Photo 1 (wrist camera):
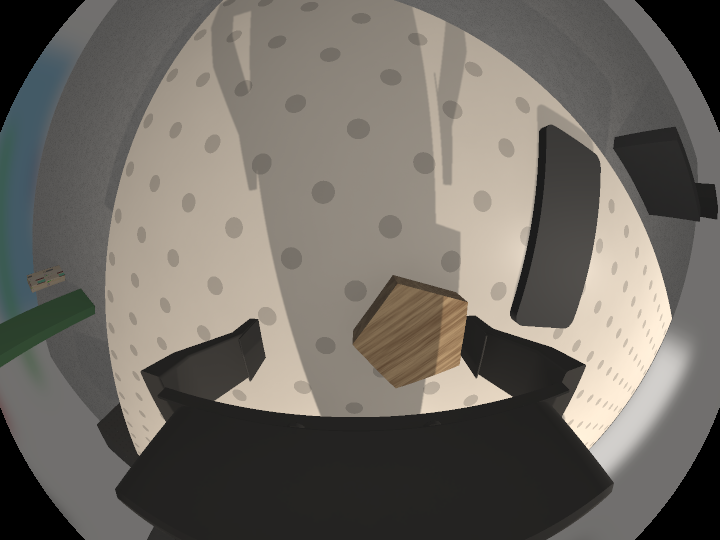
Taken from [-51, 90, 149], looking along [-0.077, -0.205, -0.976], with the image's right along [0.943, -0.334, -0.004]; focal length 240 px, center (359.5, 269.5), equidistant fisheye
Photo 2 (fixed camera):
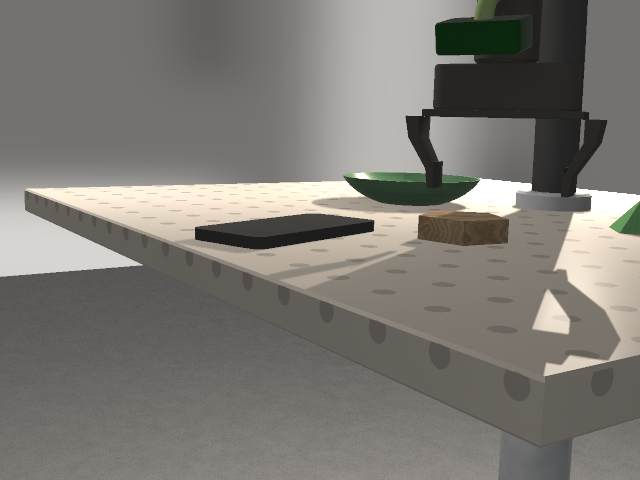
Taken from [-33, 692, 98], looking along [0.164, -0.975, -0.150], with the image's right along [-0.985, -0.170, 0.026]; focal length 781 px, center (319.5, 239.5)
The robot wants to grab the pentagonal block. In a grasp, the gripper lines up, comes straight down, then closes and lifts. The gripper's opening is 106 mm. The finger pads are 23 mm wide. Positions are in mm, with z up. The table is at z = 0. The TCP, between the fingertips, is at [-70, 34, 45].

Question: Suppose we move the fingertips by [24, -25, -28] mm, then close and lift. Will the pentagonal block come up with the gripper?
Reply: Yes.
